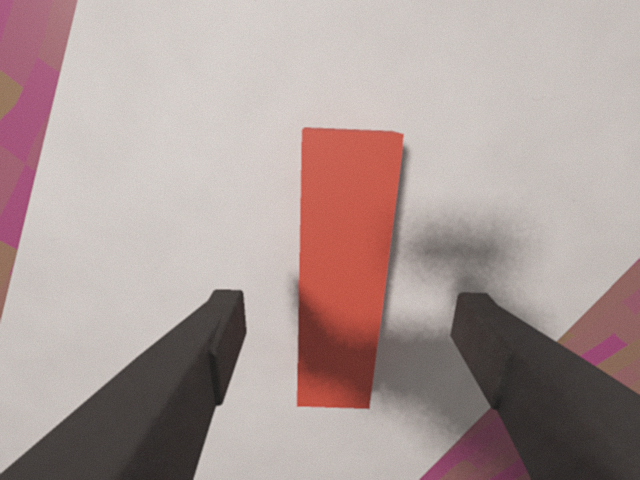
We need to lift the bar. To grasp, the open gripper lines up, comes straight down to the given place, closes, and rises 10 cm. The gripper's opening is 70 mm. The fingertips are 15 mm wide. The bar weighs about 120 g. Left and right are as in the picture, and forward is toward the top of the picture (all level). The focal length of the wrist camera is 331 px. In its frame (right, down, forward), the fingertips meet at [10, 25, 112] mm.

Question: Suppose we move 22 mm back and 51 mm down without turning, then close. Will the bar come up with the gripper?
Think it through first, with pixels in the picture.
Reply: Open fingertips: [272, 293] and [410, 295]
Their height above the table: 11 mm
Way in: clear.
The fingers overlap it by 12 mm from their tips.
Width at the pads: 39 mm
Once gripped, the pads press on it head-on.
Weight: about 120 g
Center of mass: [340, 281], 8 mm horizontally from the middle of where it's gripped
The pads can hold that.
Answer: Yes.

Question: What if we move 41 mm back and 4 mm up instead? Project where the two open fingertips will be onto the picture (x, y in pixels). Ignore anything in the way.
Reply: [252, 411] and [440, 413]

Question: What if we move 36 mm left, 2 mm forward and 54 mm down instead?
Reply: [194, 246] and [338, 248]

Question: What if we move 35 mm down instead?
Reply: [262, 267] and [423, 269]

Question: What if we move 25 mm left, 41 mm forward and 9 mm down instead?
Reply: [162, 187] and [381, 190]
